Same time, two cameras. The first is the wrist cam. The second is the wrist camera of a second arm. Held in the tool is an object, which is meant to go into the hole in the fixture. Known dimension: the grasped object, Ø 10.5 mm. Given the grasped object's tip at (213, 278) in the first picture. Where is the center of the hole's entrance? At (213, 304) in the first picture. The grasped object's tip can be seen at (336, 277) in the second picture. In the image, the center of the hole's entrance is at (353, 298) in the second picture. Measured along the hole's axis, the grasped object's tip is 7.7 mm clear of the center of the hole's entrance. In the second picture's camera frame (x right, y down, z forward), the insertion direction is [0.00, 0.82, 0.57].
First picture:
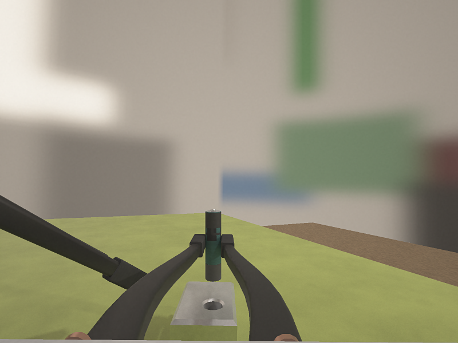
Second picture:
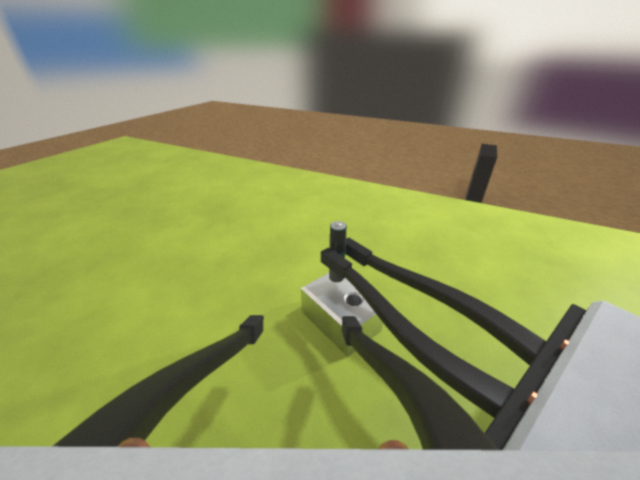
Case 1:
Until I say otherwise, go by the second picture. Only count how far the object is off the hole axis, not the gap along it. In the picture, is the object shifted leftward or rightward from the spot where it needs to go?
It's shifted leftward.
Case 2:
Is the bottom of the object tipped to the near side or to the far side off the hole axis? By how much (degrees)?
1 degree to the far side
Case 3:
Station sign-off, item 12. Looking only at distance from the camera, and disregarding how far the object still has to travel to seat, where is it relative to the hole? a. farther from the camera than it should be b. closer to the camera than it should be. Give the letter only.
a
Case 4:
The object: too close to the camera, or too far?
Too far
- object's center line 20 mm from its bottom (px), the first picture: (213, 247)
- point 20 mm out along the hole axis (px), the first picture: (213, 269)
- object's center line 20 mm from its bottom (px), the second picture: (337, 255)
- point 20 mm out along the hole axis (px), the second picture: (356, 276)
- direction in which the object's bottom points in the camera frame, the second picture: [0.01, 0.81, 0.59]
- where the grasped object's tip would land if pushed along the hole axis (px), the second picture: (336, 285)
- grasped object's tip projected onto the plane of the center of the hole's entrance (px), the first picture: (213, 290)
